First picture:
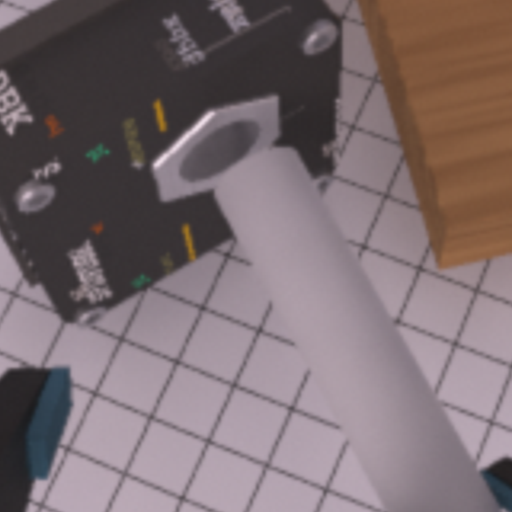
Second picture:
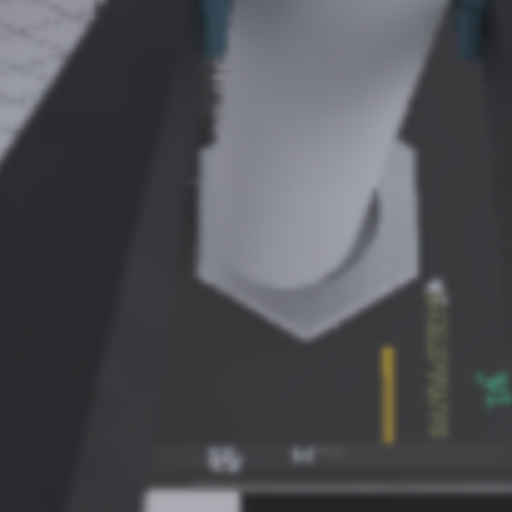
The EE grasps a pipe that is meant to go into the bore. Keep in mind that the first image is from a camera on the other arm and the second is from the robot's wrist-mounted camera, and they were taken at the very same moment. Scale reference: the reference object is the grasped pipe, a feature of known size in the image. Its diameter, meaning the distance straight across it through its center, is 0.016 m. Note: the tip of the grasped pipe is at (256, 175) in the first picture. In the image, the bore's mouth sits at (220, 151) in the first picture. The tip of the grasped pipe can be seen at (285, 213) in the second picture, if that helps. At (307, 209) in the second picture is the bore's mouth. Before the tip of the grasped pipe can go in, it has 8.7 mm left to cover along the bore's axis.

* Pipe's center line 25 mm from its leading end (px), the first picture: (323, 296)
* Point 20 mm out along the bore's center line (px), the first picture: (280, 239)
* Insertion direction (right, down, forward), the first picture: [-0.54, -0.78, 0.31]
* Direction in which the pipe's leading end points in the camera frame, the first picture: [-0.46, -0.82, 0.33]
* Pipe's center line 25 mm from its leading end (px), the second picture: (302, 143)
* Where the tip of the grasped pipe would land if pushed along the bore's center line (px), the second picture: (287, 234)
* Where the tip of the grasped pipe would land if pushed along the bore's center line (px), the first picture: (230, 137)

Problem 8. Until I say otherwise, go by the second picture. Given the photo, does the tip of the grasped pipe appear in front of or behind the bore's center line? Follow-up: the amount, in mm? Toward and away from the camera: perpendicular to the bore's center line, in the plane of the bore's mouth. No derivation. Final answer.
2.7 mm in front

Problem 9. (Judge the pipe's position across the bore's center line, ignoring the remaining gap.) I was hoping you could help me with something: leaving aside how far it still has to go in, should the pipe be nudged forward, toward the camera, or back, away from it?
back

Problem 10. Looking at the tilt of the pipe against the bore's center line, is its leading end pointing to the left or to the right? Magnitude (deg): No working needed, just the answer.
5 degrees left

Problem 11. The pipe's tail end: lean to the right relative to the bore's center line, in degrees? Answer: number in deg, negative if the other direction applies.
5

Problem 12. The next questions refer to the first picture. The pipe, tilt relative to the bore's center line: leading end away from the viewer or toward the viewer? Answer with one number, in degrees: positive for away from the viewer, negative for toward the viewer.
1

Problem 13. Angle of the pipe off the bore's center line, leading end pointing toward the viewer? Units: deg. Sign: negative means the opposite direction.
-1

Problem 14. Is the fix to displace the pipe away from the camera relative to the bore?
Yes

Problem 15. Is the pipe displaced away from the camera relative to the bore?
No
